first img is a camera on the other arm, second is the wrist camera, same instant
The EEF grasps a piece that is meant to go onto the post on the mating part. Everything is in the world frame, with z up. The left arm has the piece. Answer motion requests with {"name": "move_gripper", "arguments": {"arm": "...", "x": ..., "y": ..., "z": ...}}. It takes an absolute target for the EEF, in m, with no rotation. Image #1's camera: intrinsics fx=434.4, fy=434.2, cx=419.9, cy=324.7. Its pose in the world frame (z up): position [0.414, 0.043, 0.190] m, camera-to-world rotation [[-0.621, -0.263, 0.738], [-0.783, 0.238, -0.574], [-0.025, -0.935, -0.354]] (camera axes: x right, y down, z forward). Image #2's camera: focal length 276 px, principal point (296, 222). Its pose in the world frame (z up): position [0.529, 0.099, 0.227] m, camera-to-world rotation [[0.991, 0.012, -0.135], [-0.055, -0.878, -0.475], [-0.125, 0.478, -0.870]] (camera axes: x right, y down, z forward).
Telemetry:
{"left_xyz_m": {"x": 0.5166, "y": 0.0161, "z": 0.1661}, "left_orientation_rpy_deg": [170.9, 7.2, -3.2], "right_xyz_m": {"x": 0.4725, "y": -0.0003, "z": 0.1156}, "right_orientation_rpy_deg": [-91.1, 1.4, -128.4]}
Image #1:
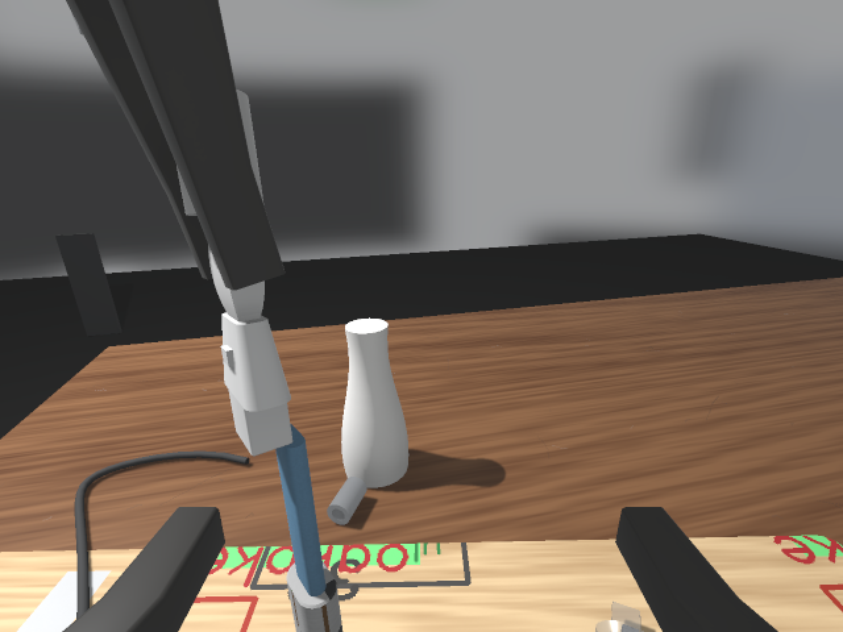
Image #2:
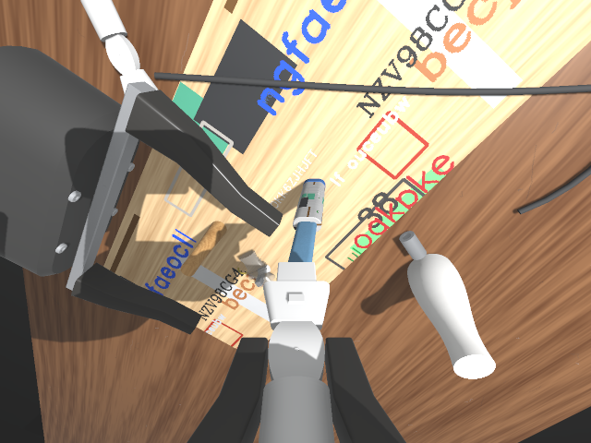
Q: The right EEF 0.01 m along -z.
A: {"name": "move_gripper", "arguments": {"arm": "right", "x": 0.4725, "y": -0.0003, "z": 0.1056}}
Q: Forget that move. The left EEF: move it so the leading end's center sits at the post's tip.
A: {"name": "move_gripper", "arguments": {"arm": "left", "x": 0.5163, "y": 0.0100, "z": 0.1641}}
